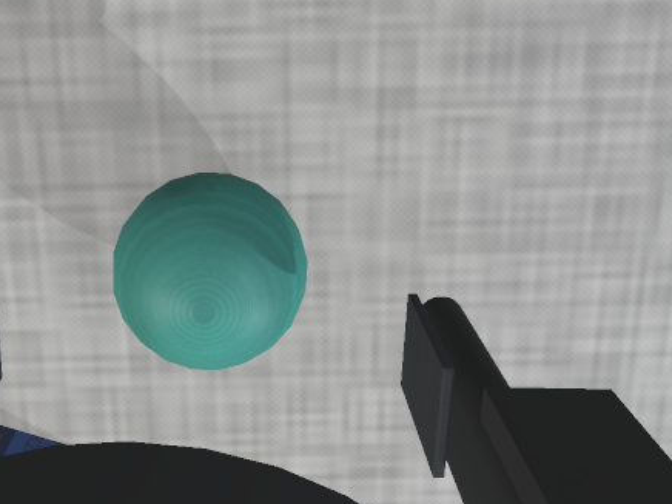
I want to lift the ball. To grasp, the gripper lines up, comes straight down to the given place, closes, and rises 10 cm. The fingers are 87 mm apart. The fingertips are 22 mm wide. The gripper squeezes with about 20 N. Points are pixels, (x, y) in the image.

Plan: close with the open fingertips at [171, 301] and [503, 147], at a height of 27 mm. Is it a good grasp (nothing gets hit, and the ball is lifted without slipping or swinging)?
No
